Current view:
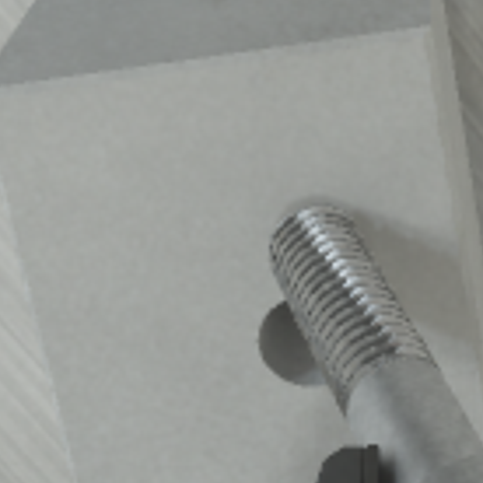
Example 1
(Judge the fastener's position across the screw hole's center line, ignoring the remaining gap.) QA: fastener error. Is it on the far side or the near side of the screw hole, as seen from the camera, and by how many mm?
Near side, 10.5 mm
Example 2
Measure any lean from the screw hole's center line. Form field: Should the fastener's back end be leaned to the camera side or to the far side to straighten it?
The back end should be leaned 3.0° to the camera side.
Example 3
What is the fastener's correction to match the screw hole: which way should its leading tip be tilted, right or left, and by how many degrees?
Right, 22.2 degrees
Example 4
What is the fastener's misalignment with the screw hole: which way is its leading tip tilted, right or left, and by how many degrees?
Left, 22.2 degrees
